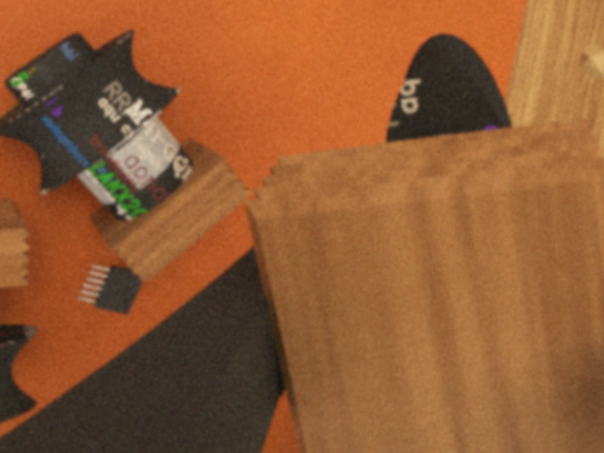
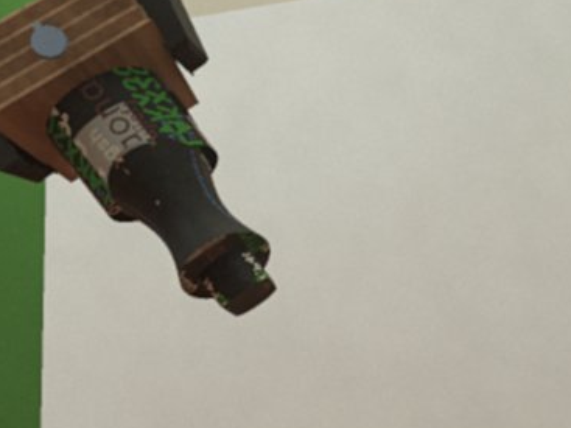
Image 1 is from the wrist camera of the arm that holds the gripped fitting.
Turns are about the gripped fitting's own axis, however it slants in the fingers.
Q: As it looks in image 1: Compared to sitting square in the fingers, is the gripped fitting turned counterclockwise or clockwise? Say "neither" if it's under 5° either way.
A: counterclockwise
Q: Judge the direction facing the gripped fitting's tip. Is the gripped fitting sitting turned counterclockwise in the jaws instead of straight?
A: no
